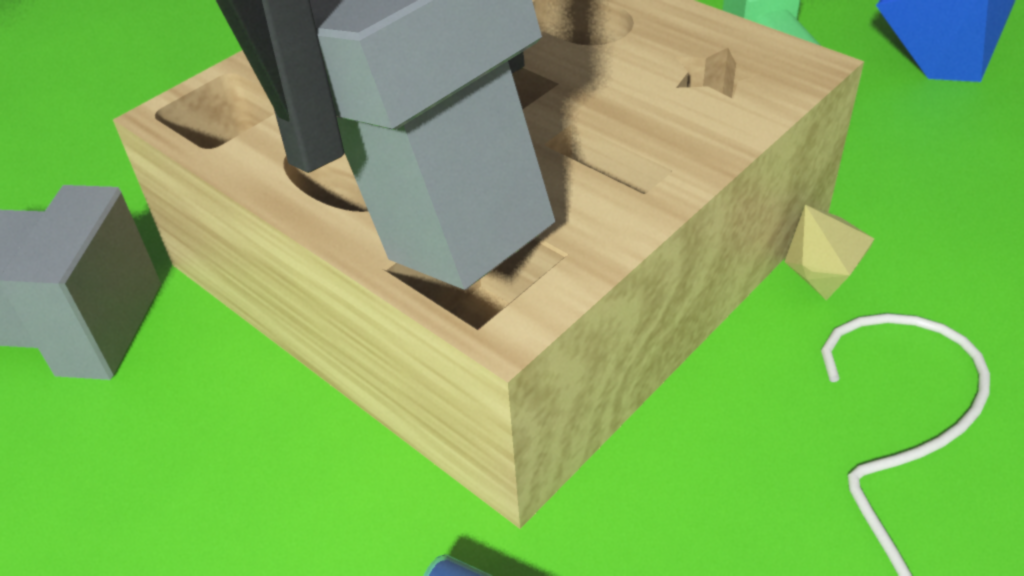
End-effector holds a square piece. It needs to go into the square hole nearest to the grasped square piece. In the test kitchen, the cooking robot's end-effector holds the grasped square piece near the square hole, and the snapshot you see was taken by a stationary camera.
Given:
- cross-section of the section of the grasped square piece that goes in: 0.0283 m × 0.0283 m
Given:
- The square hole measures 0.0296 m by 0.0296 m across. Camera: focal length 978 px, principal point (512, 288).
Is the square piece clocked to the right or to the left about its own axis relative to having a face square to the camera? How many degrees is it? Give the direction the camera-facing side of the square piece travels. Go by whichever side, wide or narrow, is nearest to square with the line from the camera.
31° right
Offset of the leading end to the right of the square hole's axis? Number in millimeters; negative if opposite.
0
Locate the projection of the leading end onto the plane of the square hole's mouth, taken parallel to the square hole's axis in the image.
(473, 261)
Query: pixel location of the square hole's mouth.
(475, 261)
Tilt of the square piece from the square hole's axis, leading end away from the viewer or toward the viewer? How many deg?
13° toward
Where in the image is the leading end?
(471, 244)
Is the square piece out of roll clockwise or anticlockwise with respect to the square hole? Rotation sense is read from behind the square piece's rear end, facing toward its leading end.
Clockwise
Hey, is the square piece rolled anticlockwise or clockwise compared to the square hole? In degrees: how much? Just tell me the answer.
3° clockwise
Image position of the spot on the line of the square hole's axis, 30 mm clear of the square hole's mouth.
(464, 159)
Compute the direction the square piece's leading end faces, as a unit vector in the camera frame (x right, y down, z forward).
[0.27, 0.80, 0.53]
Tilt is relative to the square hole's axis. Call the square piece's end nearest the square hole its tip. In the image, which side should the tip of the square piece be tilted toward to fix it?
Left
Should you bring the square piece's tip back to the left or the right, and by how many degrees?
The left, 12°
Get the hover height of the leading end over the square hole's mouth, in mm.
5
